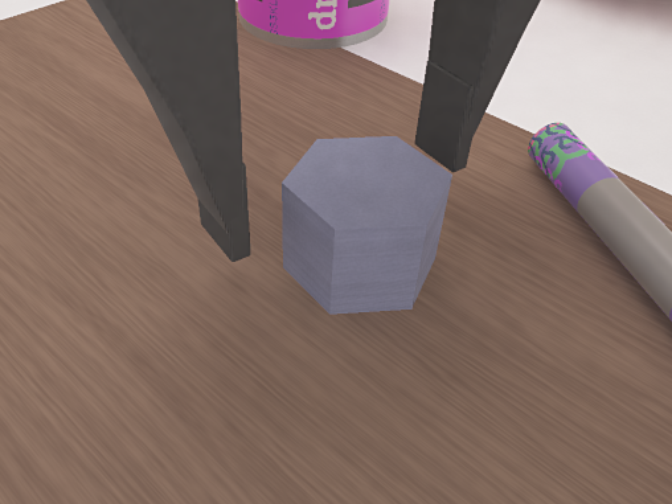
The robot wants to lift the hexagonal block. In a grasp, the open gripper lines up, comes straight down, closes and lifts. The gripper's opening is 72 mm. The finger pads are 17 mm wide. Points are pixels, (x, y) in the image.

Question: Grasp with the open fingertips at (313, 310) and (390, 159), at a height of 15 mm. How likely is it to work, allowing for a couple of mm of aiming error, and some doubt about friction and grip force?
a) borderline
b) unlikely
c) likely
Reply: c
